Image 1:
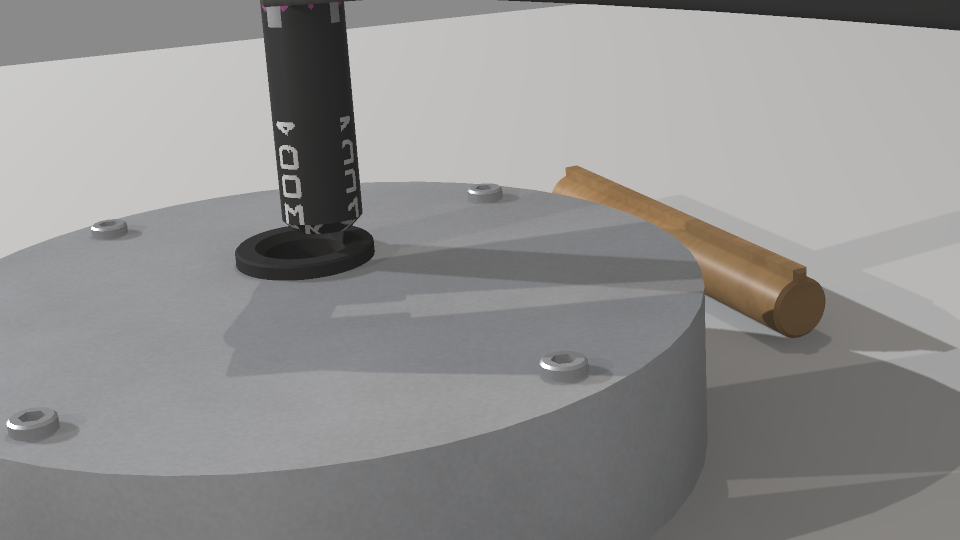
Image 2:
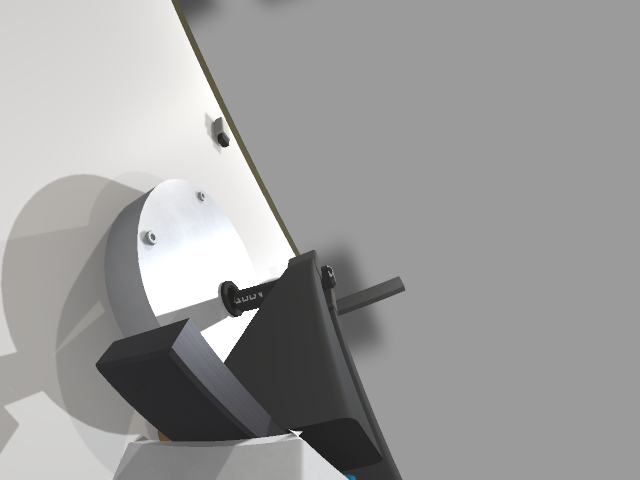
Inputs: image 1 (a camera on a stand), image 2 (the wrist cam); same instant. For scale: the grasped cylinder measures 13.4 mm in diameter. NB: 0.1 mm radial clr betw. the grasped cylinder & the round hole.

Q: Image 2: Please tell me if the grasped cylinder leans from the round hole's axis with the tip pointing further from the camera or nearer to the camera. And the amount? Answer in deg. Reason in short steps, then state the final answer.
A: If it were straight, the grasped cylinder would be seen about 63° from end-on
It's seen about 65° from end-on
Its rear end leans 65 - 63 = 2° further from the camera, so its tip points nearer to the camera
Answer: nearer, 2°
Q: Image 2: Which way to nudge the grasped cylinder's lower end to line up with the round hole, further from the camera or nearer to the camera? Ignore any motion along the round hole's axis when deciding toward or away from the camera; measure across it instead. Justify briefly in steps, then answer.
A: Image 2: tip at (237, 302), round hole at (234, 297)
Image 1: tip at (323, 227), round hole at (304, 243)
Let g be the gap along the axis, d the offset away from image 2's camera, and s the offset downward in image 2
s ≈ 2.9 mm
In image 2 it looks 0.7 mm out along the axis: 0.89 g + 0.45 d = 0.7
In image 1 it looks 3.5 mm across the axis (right is positive): -0.86 d + 0.52 s = 3.5
Solving: g = 2.0 mm, d = -2.3 mm
Answer: further
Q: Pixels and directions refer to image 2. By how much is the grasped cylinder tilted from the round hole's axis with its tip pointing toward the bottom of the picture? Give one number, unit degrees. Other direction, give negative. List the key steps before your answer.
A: Tip at (237, 302)
50 mm back along its center line: (317, 280)
If it were straight, that would be at (314, 274)
The difference has a component of 6.7 px toward the bottom of the picture
At about 1.79 px/mm, that's 6.7 / 1.79 = 3.7 mm
Its rear end leans asin(3.7 / 50) = 4° that way, so its tip points toward the top of the picture
Answer: -4
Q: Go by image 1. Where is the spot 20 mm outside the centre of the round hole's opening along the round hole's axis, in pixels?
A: (291, 126)
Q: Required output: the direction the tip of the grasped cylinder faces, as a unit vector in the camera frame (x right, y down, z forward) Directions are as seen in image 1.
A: [0.07, 0.97, 0.24]
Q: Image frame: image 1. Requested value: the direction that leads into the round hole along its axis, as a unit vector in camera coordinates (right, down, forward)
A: [0.07, 0.94, 0.32]
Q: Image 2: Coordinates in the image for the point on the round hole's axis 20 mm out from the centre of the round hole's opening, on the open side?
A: (263, 287)
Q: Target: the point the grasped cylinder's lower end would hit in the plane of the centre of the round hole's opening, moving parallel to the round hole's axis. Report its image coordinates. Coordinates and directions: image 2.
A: (234, 302)
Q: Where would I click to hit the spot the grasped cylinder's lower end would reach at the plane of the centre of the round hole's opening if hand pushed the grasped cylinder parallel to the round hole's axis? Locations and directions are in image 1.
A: (324, 238)
